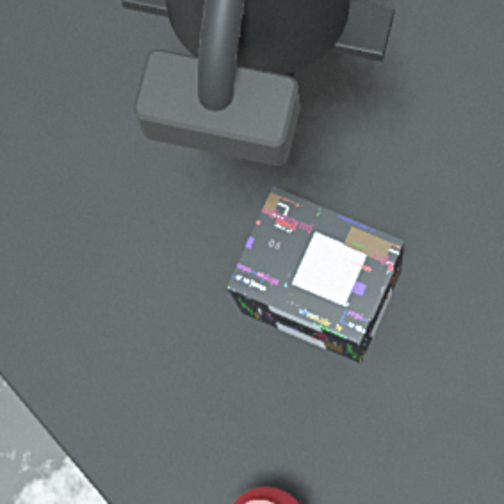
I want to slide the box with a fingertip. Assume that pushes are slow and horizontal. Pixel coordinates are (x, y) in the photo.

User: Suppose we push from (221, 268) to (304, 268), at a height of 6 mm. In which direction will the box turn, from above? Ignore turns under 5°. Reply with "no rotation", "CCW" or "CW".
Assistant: CW
